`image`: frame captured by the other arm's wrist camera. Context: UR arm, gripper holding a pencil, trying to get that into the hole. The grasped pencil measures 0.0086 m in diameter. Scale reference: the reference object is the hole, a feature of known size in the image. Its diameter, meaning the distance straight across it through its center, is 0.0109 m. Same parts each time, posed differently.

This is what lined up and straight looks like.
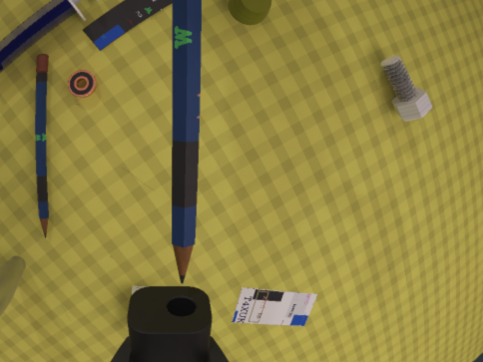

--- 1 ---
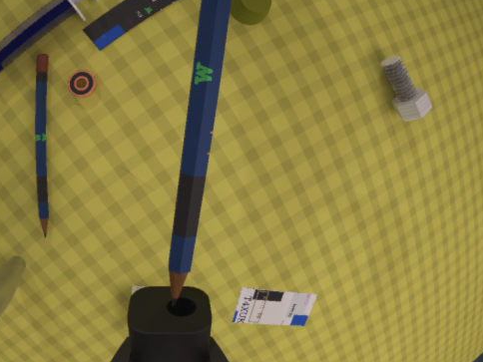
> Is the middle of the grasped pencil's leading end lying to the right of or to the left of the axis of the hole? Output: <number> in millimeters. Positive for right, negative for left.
-2.9
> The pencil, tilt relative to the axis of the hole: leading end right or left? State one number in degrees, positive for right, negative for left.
-6
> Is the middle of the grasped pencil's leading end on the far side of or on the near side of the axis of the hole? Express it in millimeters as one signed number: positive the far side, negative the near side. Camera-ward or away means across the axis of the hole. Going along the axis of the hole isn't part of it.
-1.0
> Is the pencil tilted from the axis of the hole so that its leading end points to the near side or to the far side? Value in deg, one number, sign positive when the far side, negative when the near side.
-1

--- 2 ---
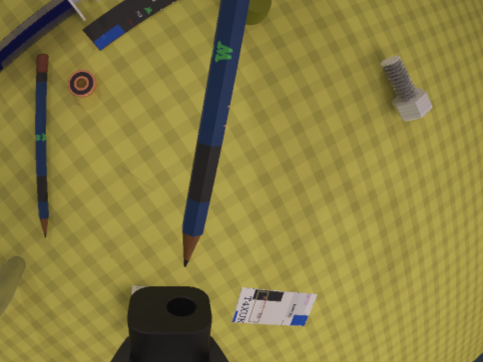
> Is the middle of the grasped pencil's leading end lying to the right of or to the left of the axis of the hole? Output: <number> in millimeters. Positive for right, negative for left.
0.9
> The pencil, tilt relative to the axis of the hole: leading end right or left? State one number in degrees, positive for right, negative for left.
-8
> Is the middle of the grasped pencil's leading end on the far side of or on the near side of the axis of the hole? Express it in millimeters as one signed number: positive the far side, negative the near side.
13.5
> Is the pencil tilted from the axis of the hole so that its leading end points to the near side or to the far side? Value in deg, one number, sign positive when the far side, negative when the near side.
5

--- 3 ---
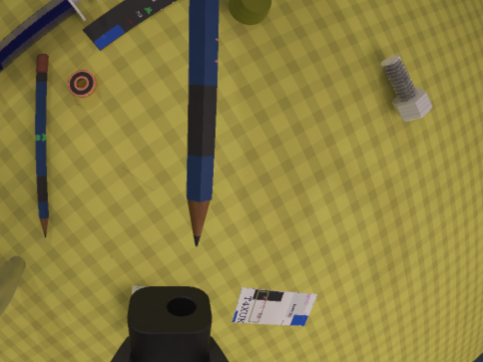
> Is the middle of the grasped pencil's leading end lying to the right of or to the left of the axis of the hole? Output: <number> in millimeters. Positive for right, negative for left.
4.4
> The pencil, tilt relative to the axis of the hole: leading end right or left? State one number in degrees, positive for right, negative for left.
0
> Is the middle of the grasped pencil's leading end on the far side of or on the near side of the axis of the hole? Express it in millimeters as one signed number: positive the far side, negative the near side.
-0.5
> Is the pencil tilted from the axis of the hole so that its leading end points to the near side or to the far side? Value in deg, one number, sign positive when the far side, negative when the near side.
0

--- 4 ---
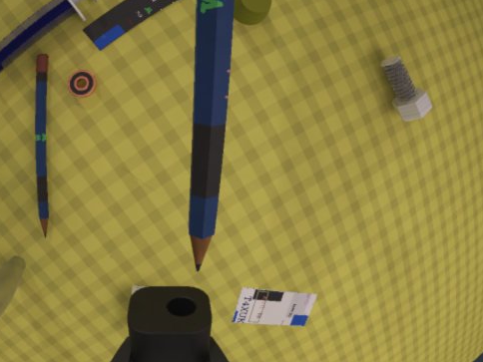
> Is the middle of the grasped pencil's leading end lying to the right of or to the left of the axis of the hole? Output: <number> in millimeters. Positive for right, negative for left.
5.1
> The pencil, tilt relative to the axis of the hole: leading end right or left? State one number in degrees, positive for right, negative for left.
-1
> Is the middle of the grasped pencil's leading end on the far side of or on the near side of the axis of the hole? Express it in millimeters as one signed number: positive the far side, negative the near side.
-3.8
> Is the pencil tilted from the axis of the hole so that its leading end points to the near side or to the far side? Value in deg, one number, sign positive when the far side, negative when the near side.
11

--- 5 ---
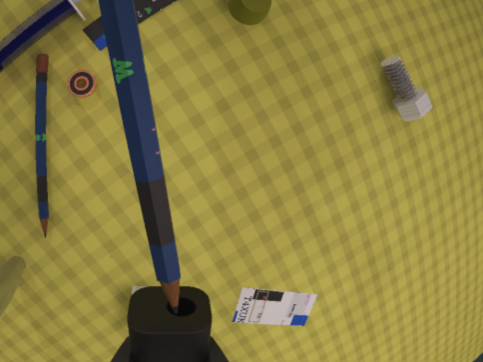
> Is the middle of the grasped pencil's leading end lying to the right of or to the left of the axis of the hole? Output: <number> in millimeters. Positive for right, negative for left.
-1.8
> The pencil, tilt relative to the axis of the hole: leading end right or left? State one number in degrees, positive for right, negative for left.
8
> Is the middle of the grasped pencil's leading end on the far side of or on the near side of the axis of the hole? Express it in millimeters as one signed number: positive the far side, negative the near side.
-7.3
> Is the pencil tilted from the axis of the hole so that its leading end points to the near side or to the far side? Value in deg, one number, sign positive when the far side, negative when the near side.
3

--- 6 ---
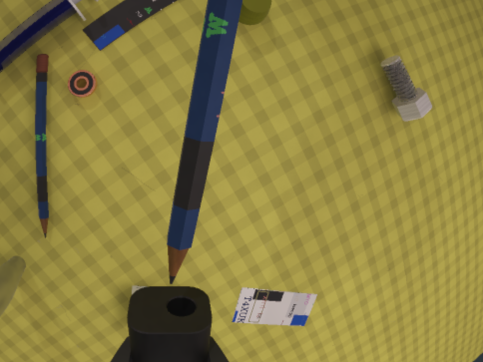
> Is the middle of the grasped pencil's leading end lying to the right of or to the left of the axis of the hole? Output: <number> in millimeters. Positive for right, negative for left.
-3.8
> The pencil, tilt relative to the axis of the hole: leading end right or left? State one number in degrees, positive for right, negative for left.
-8
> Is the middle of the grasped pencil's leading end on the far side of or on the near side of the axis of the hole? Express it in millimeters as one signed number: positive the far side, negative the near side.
-4.1
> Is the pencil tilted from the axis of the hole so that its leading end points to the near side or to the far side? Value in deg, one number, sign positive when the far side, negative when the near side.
4

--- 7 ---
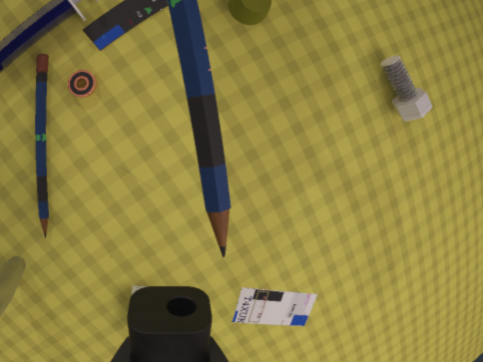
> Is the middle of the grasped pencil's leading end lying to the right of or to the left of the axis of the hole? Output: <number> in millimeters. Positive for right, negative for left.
13.4
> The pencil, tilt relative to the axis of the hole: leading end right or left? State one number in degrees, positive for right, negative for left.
11
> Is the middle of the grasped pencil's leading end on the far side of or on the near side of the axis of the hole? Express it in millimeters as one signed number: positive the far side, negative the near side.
-2.2
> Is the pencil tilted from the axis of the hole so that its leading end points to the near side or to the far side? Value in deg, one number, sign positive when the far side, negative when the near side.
-2
